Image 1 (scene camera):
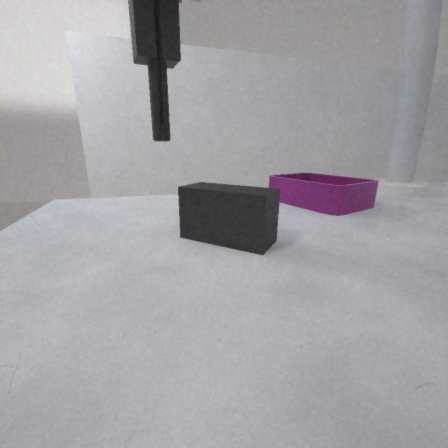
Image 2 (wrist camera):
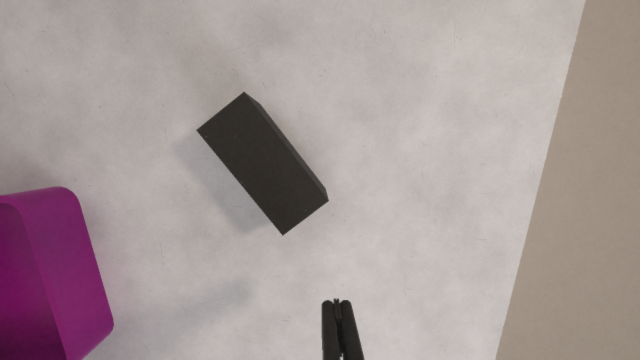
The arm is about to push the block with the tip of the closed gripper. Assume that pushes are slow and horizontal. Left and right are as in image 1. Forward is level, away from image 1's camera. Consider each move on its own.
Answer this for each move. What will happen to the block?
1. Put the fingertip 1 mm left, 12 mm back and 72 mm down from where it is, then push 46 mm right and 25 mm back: It slides along with almost no turn.
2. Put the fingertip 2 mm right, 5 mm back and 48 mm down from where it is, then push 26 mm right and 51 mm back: It slides, and turns counterclockwise by about 25° (seen from above).
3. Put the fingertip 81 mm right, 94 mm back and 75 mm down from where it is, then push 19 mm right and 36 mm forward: It slides, and turns counterclockwise by about 40° (seen from above).
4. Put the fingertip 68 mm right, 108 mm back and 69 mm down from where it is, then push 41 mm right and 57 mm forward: It slides, and turns counterclockwise by about 45° (seen from above).
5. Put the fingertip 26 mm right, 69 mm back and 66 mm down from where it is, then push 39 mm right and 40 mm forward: It slides, and turns clockwise by about 55° (seen from above).
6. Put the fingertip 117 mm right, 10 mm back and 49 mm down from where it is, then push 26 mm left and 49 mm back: It slides, and turns clockwise by about 25° (seen from above).
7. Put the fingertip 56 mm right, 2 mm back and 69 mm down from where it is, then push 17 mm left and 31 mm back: It slides, and turns counterclockwise by about 35° (seen from above).
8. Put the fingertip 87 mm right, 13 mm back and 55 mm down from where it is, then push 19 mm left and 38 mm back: It slides, and turns clockwise by about 35° (seen from above).
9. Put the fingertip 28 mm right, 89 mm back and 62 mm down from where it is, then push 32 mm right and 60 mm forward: It slides, and turns clockwise by about 50° (seen from above).
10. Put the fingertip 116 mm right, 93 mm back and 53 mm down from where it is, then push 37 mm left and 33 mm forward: It slides along with almost no turn.
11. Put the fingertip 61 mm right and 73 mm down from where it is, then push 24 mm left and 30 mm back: It slides, and turns counterclockwise by about 35° (seen from above).
